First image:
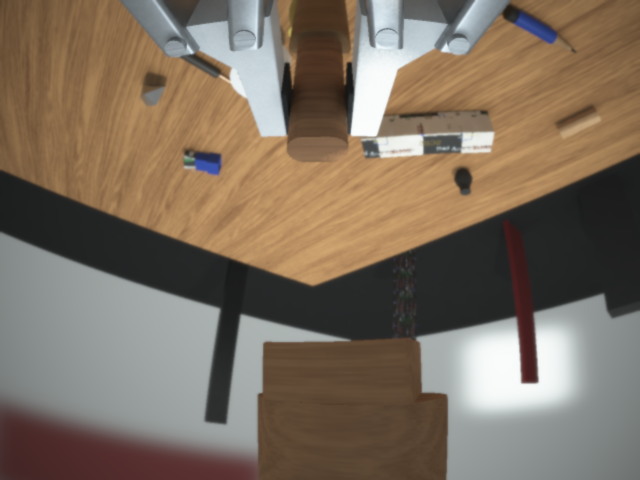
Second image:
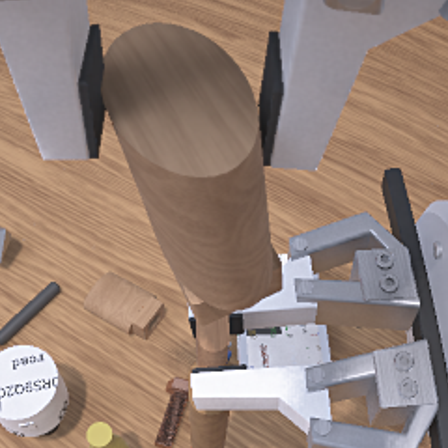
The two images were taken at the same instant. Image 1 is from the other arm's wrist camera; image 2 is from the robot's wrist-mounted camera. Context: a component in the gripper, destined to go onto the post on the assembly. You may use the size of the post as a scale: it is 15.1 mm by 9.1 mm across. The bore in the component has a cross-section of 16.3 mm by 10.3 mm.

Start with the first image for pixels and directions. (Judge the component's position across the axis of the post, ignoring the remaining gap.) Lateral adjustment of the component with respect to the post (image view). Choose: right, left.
Left
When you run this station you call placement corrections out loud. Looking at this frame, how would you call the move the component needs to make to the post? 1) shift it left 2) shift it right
1
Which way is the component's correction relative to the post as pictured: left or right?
Left
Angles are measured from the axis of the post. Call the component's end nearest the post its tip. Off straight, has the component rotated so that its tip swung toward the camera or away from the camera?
Toward the camera
